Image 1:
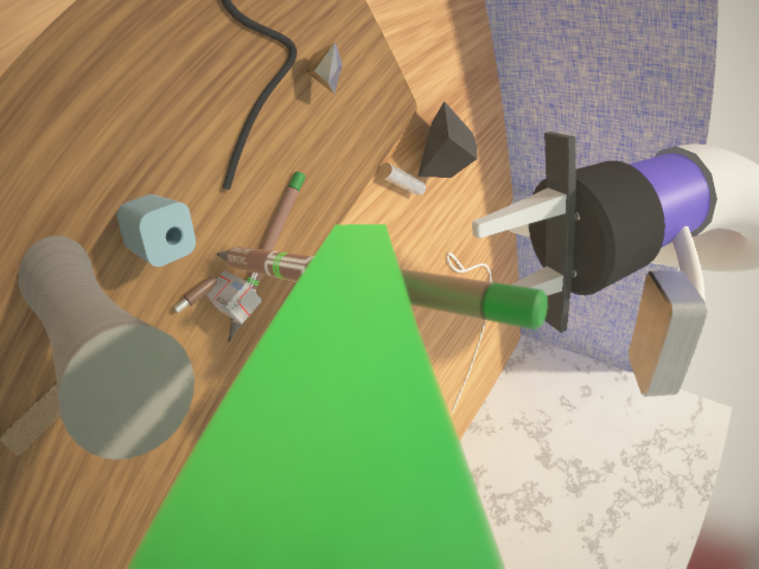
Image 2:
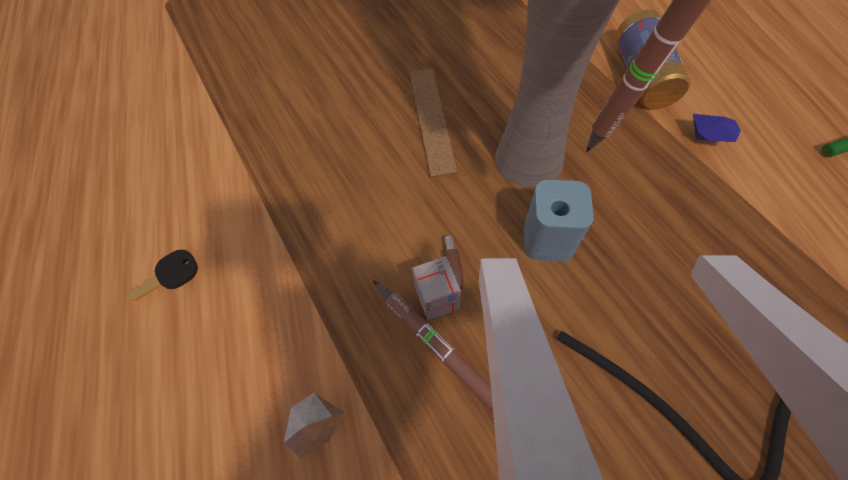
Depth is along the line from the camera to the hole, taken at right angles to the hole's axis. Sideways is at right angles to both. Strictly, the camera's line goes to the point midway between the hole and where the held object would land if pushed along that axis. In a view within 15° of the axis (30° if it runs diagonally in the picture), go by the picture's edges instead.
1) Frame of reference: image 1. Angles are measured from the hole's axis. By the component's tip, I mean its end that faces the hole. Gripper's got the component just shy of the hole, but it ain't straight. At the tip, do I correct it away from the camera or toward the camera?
Toward
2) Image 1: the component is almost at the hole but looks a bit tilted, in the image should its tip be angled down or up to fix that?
its tip should be angled up.
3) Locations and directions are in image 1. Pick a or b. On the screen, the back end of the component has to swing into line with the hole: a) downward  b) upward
a
